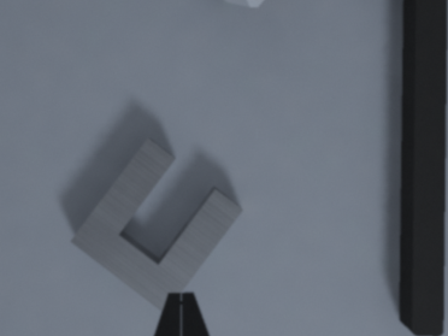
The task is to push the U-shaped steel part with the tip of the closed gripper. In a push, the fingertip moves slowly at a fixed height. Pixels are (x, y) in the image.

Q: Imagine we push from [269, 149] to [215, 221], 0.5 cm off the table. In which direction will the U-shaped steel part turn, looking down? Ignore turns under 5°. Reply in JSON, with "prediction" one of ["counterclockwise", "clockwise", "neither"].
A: {"prediction": "clockwise"}

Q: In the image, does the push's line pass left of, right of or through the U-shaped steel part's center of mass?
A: Right of it
